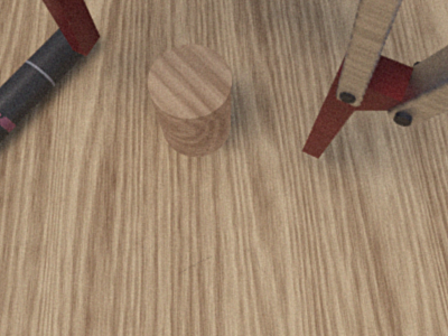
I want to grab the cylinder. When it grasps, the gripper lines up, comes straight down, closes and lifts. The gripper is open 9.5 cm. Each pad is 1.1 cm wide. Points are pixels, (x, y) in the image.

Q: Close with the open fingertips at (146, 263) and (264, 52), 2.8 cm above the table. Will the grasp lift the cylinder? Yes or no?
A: No
